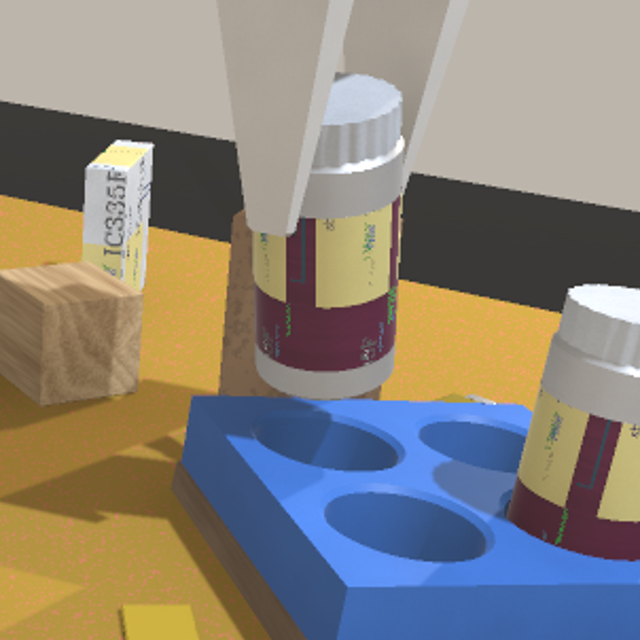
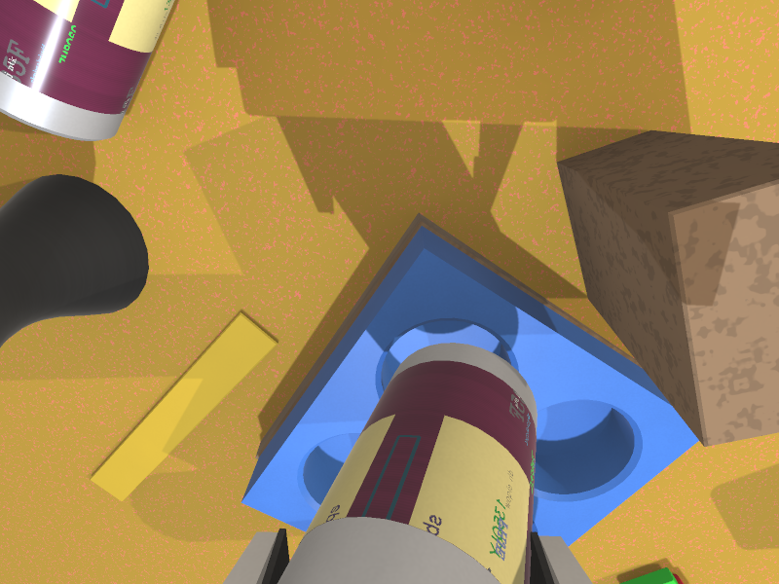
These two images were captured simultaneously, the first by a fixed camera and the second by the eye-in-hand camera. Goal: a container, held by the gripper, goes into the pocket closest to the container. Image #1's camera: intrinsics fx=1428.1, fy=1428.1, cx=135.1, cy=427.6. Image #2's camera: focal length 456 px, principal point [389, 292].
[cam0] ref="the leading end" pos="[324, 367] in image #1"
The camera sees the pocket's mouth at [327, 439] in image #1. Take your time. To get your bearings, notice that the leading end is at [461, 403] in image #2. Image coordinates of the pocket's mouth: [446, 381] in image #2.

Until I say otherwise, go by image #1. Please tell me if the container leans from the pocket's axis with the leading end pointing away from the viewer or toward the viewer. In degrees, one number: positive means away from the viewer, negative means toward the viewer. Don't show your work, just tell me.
13.9
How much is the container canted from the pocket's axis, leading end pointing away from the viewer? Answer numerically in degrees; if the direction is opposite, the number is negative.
13.9
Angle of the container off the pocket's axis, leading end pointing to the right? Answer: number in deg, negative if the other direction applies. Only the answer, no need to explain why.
8.6
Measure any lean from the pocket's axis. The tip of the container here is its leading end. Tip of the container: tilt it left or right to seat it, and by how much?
Left by 8.6°
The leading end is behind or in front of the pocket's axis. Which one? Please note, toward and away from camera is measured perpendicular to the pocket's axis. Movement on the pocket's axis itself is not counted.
behind
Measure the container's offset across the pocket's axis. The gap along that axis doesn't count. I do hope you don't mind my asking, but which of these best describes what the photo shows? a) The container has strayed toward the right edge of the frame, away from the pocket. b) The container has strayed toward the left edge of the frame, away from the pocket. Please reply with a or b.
b
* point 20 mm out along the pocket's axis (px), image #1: [338, 381]
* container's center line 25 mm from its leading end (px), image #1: [325, 299]
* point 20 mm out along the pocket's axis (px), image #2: [451, 418]
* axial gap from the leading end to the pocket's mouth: 22.0 mm
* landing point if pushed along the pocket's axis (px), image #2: [454, 363]
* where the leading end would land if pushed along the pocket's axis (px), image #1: [312, 430]
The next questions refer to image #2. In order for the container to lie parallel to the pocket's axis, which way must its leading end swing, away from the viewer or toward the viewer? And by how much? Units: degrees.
3.4° toward
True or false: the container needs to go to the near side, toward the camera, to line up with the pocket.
False
